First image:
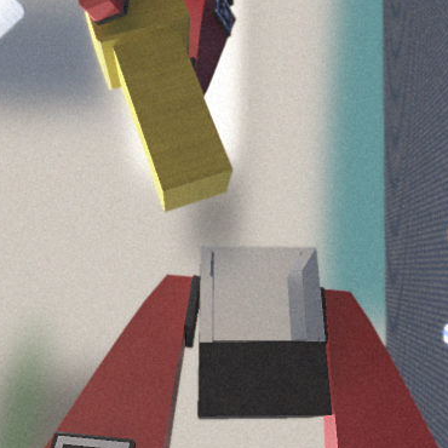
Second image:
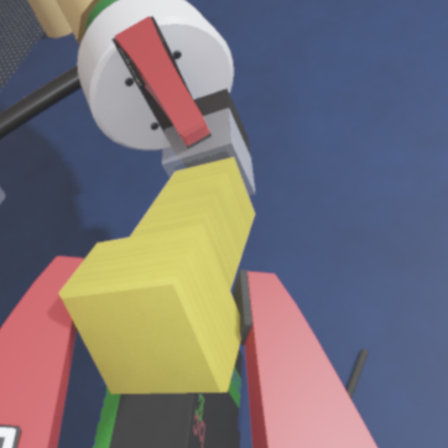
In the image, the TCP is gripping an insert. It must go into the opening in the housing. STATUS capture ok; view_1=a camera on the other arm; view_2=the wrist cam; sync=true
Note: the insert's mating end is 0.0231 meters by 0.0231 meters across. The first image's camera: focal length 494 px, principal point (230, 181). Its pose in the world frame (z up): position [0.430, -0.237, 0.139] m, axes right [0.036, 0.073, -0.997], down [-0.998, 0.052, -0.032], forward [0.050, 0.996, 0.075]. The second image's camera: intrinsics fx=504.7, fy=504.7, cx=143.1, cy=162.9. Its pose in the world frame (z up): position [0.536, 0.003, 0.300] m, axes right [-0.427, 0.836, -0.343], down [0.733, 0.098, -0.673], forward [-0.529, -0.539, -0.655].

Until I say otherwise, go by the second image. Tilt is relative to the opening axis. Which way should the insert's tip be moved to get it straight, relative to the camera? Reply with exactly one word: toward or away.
toward
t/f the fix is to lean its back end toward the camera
false
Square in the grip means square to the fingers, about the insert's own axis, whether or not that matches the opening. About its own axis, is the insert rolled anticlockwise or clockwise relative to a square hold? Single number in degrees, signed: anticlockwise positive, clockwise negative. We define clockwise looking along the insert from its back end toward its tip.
+27.6
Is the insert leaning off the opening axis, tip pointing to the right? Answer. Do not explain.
yes
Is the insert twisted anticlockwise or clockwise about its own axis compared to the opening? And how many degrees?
1.3° anticlockwise
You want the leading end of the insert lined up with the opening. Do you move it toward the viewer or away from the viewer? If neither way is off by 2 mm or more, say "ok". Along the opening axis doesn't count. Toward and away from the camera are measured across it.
away
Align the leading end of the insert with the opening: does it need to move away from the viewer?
yes
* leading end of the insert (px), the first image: (197, 192)
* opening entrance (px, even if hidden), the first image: (253, 264)
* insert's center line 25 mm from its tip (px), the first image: (173, 127)
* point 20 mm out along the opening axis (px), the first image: (251, 202)
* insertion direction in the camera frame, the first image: [0.01, 0.89, -0.45]
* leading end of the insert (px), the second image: (214, 192)
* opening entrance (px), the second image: (209, 179)
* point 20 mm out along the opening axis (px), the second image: (210, 213)
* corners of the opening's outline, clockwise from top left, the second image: (173, 168), (226, 152), (244, 190), (194, 204)
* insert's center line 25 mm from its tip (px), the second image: (197, 227)
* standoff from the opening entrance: 27.2 mm
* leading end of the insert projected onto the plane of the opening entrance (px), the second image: (212, 145)
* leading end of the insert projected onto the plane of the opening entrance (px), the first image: (195, 271)
